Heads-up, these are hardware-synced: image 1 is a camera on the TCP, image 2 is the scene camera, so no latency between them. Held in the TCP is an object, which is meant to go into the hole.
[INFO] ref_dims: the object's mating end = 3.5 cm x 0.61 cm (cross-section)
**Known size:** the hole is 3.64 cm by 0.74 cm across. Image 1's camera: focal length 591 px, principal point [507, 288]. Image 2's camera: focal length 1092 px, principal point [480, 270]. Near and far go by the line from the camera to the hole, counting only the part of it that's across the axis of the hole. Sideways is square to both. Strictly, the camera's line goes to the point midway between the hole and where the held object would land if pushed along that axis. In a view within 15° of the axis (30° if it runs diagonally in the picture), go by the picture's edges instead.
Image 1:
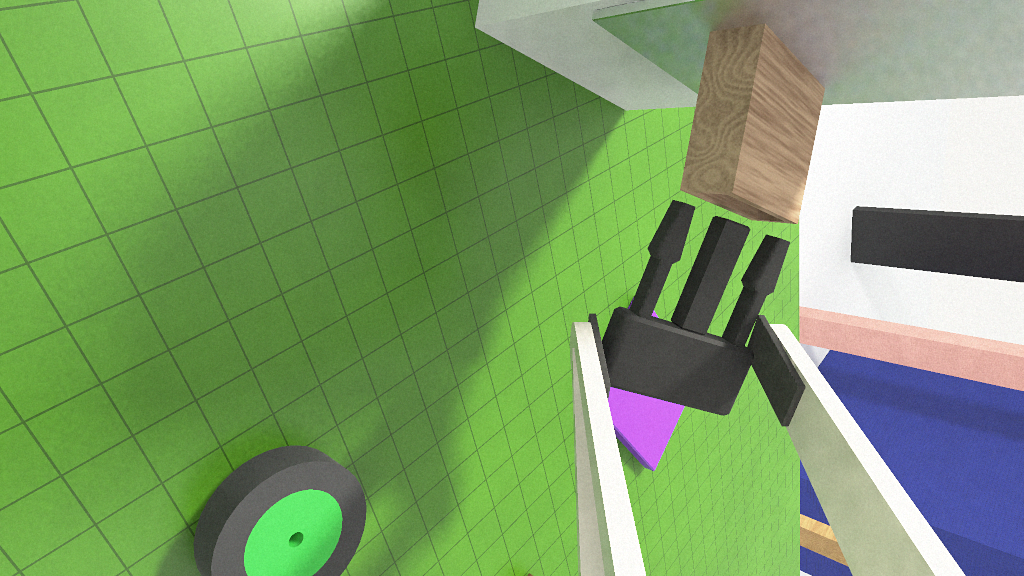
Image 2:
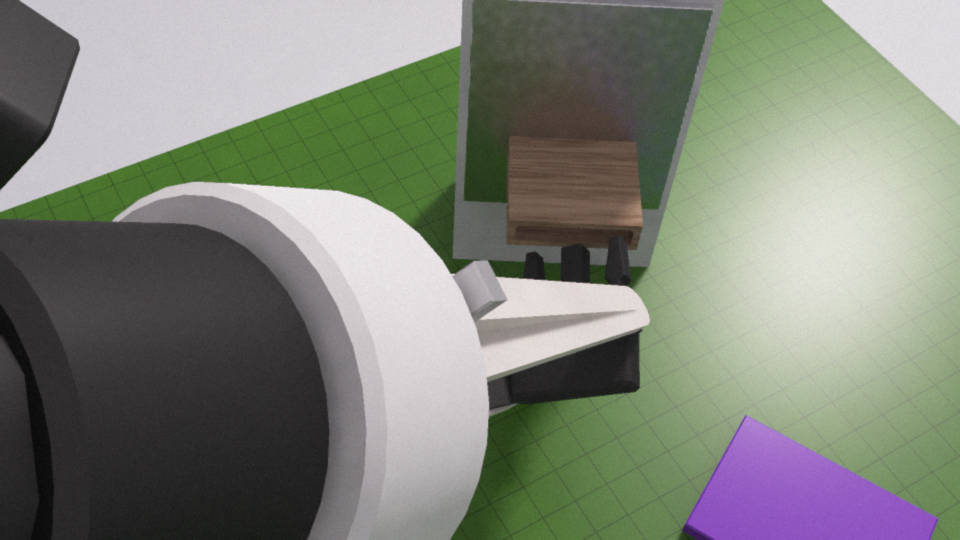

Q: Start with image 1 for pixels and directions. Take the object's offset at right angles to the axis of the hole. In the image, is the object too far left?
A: Yes

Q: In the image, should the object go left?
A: No

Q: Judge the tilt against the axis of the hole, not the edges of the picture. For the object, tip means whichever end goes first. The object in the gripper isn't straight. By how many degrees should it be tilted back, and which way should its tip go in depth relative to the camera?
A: 4°, tip away from the camera

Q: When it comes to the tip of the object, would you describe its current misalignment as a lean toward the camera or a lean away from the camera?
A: Toward

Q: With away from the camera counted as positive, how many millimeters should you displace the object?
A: -2 mm

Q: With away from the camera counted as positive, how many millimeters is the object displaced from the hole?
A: 2 mm

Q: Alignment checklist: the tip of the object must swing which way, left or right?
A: left

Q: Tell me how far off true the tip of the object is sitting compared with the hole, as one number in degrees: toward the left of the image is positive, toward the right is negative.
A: -11°

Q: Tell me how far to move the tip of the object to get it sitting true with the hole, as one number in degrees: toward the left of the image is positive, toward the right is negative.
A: 11°
